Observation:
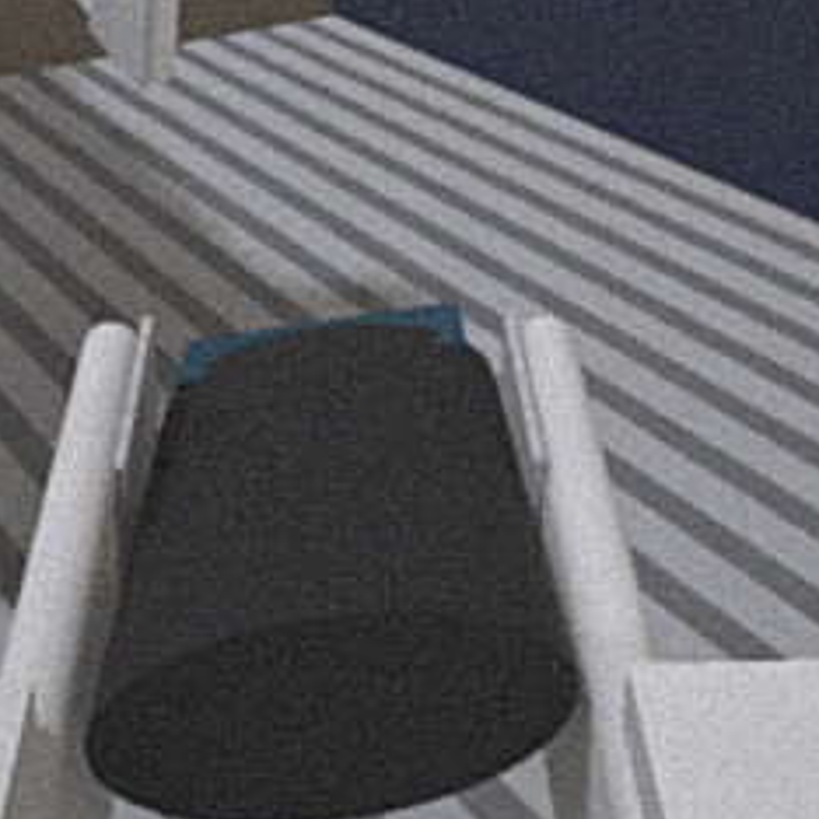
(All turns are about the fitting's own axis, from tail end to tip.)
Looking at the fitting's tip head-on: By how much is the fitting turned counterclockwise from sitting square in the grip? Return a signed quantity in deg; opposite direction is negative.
-8
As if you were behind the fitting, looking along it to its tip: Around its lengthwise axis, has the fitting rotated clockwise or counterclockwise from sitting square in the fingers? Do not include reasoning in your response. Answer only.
counterclockwise
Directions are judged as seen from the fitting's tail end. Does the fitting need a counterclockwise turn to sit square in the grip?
no
